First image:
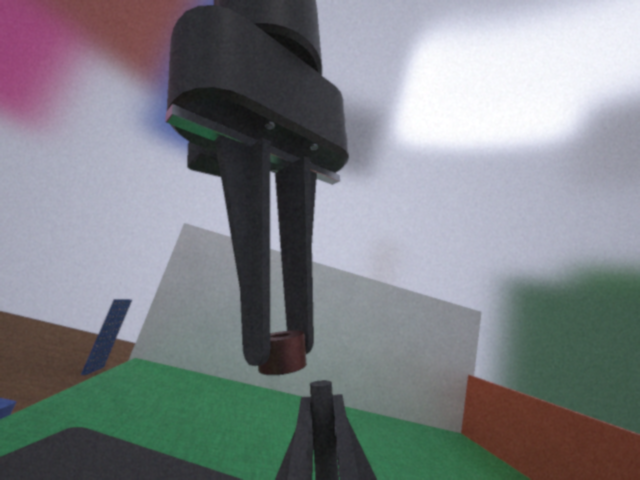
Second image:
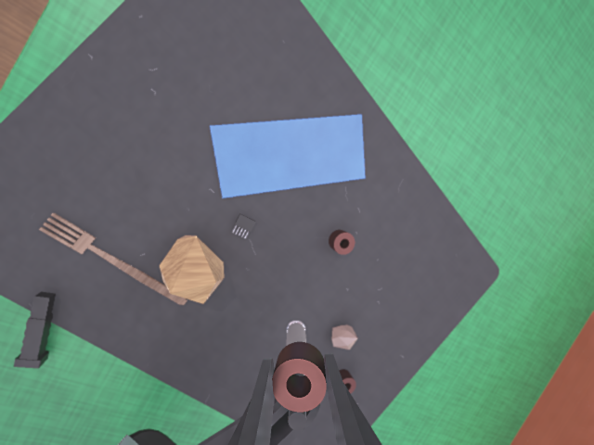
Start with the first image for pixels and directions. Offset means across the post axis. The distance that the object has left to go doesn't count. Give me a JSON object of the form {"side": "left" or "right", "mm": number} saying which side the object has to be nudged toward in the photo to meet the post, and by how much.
{"side": "right", "mm": 17.9}

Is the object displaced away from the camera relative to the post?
Yes

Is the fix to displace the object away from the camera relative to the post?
No

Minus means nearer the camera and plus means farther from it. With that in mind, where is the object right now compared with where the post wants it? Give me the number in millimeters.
+26.5 mm

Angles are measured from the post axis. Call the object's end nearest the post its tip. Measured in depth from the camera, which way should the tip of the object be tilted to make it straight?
Toward the camera

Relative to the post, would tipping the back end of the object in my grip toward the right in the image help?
Yes

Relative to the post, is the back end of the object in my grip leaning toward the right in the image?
No

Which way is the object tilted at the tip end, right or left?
Right
